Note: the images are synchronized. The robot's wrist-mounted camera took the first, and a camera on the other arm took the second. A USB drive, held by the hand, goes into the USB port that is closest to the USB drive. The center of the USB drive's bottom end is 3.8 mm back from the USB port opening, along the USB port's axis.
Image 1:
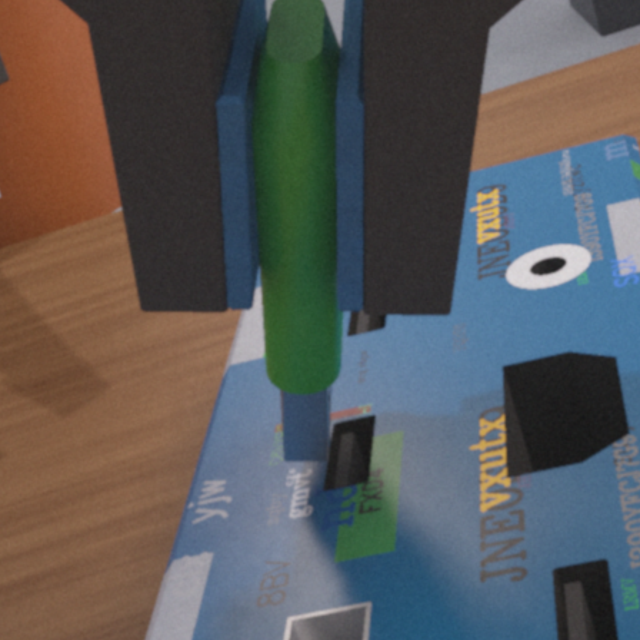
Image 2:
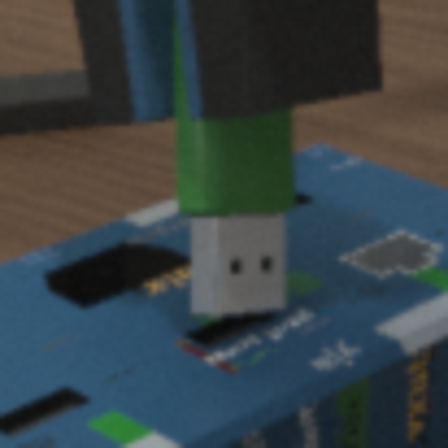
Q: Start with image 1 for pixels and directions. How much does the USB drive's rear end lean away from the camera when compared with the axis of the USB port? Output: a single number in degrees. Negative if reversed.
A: -19.2

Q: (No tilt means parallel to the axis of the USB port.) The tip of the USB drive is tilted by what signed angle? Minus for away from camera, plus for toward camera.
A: -19.2°

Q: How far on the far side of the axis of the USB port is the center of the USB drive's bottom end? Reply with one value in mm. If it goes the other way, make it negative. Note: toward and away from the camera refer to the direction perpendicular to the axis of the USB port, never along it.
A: 2.7

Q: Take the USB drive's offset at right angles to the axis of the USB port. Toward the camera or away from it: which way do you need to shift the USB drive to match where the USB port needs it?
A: Toward

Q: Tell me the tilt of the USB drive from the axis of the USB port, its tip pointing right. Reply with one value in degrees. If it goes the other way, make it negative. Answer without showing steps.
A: -12.4

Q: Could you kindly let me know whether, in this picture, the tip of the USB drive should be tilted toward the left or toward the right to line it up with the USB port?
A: The tip should be tilted toward the right.
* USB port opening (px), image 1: [350, 451]
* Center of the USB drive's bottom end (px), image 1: [308, 418]
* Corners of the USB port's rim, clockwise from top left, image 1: [333, 423], [376, 413], [369, 482], [322, 492]
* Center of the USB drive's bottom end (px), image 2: [239, 312]
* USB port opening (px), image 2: [230, 326]
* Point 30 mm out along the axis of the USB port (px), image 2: [231, 96]
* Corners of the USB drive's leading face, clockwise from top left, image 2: [191, 315], [260, 308], [286, 309], [217, 316]
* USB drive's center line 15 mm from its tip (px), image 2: [236, 188]
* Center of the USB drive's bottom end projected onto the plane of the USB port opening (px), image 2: [239, 340]
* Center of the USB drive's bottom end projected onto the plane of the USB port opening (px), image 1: [319, 448]

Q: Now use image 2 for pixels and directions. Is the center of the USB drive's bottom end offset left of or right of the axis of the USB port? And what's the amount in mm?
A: 1.2 mm right

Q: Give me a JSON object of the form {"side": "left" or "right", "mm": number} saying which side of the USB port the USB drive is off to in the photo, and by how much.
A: {"side": "right", "mm": 1.2}
